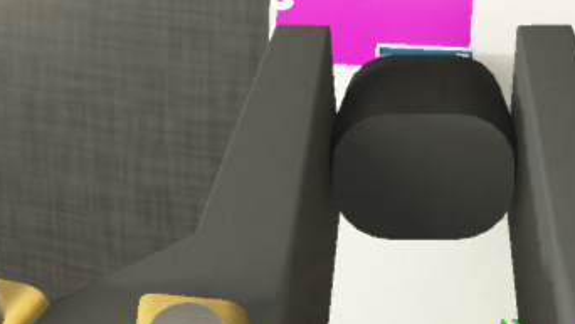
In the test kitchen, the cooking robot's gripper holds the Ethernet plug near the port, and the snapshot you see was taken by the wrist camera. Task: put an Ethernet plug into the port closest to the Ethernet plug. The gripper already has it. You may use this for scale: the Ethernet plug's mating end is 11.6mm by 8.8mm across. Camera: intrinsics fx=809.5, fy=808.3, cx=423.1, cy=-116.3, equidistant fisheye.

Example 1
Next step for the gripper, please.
Twist the Ethernet plug 3° clockwise, as seen from its back end. Then push it straight in.
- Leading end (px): [423, 78]
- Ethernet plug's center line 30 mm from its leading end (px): [423, 155]
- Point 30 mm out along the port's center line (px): [431, 147]
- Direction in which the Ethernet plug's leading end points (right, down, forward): [0.00, -0.01, 1.00]
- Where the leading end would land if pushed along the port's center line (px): [423, 76]
